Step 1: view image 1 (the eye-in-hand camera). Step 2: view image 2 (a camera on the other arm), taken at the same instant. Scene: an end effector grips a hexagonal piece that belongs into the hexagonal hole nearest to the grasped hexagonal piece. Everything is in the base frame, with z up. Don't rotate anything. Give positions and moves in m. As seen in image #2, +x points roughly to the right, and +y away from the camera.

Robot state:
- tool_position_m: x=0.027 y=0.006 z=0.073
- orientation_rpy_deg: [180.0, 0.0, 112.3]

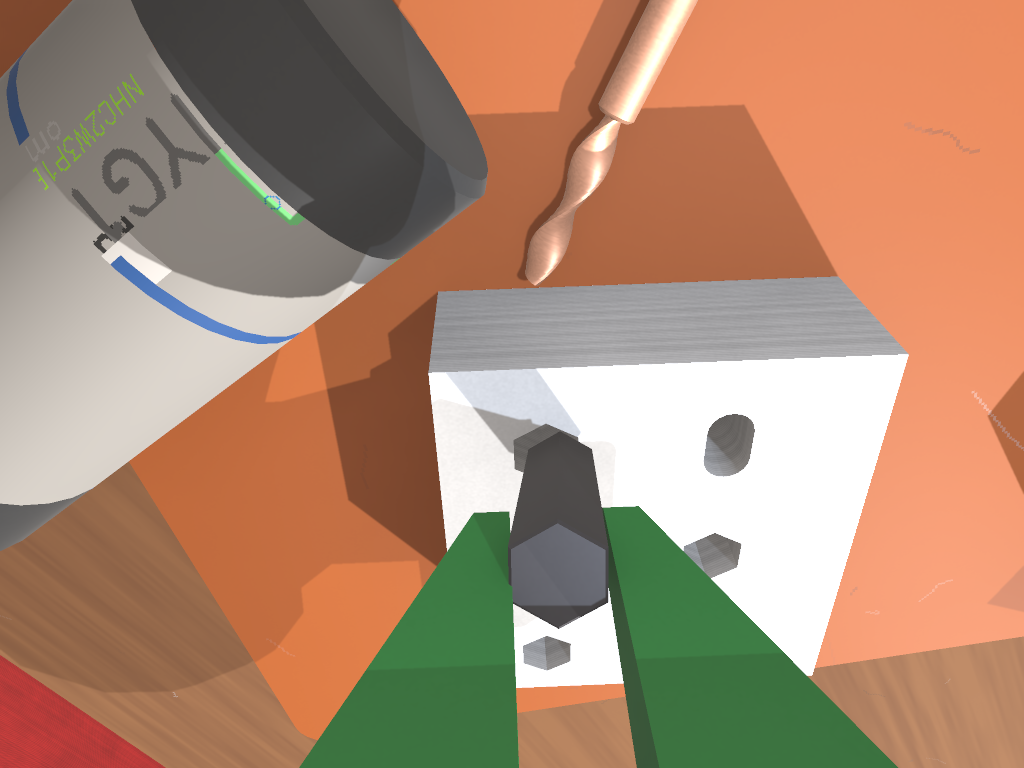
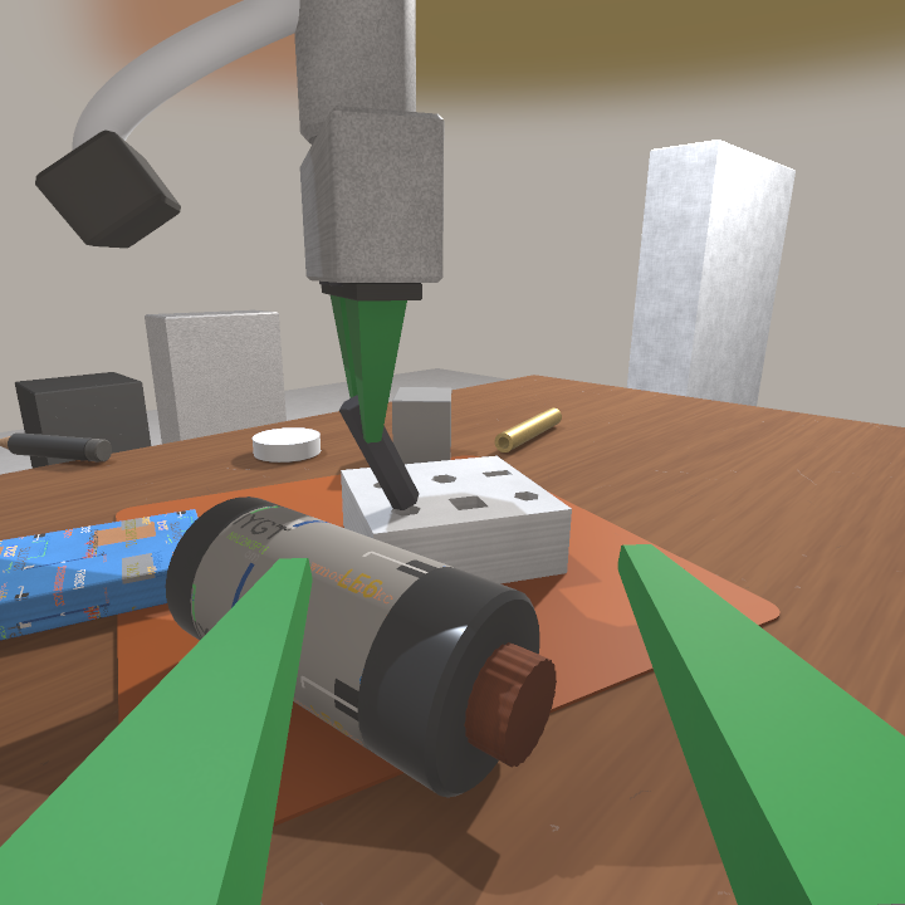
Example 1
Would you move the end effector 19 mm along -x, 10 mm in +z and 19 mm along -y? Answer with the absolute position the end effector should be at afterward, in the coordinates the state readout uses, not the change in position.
x=0.008 y=-0.013 z=0.083
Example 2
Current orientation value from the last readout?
[180.0, 0.0, 112.3]
